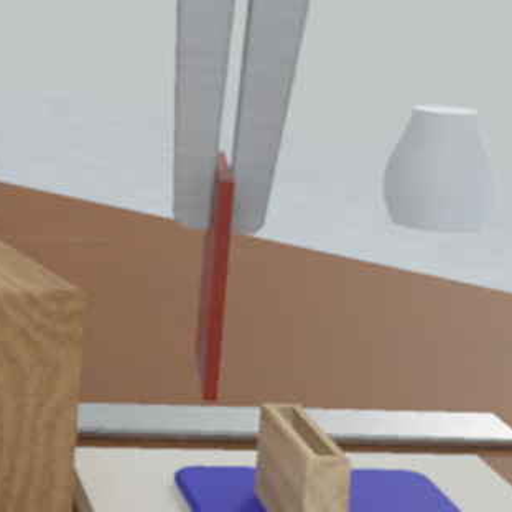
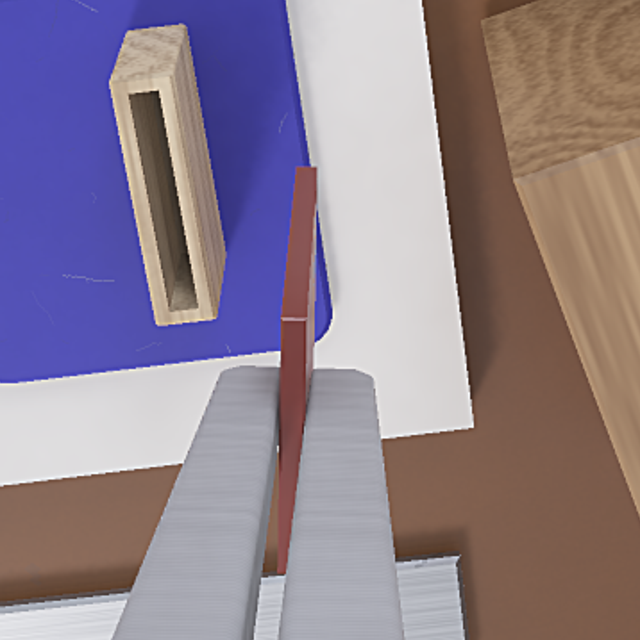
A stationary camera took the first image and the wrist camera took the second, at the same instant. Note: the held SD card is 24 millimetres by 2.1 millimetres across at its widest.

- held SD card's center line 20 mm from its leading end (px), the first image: (216, 244)

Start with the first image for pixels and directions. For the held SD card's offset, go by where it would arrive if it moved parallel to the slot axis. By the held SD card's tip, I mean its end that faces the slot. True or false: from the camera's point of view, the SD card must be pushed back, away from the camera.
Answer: False

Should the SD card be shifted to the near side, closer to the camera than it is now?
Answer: Yes
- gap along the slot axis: 5.7 mm
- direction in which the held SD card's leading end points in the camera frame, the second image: [-0.04, -0.29, 0.95]
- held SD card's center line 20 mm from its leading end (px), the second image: (297, 376)

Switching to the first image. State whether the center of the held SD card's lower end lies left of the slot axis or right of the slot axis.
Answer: left

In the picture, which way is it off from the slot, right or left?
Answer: left
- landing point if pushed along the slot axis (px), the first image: (202, 414)
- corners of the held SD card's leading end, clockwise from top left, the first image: (195, 352), (208, 353), (216, 402), (202, 401)
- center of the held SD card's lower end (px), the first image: (205, 376)
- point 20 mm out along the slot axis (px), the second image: (141, 302)
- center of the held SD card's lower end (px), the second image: (305, 276)
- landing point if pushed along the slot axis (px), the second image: (306, 249)

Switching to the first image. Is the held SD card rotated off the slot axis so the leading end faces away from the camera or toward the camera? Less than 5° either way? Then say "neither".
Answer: neither
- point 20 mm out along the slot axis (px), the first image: (313, 294)
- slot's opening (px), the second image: (164, 203)
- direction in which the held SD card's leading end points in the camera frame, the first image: [-0.07, 0.99, 0.11]
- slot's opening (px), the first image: (303, 429)

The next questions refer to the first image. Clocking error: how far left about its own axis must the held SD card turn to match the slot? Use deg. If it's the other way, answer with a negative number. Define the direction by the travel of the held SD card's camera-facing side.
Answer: -9

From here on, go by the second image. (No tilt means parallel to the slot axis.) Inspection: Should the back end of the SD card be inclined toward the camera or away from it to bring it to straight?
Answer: The back end should be inclined 3° away from the camera.

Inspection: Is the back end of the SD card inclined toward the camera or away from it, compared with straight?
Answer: The back end is inclined 3° toward the camera.
